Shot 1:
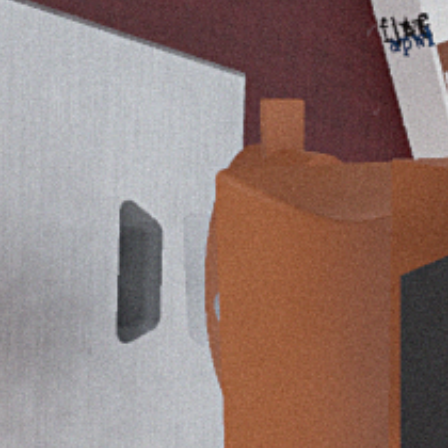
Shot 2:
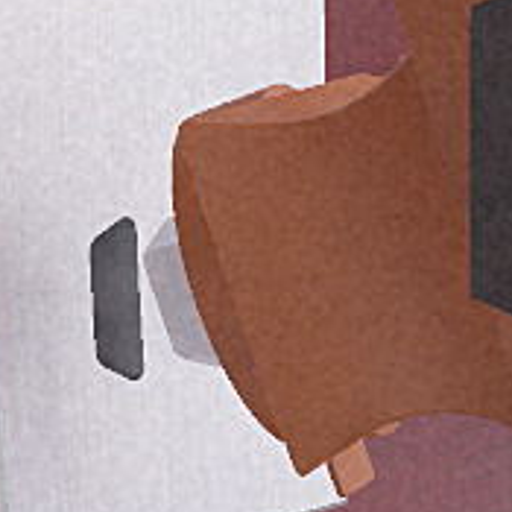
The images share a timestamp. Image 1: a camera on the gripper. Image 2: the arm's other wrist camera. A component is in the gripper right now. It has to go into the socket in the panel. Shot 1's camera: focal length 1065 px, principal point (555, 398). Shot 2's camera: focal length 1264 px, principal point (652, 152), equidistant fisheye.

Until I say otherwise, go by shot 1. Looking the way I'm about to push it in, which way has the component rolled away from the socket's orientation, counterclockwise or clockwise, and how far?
Counterclockwise, 13°.
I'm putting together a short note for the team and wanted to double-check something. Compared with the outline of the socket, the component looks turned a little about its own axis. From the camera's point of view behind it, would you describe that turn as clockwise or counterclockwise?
Counterclockwise
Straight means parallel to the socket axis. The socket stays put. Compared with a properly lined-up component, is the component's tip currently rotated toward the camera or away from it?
The tip is rotated 5° away from the camera.
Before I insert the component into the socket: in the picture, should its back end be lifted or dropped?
Lifted
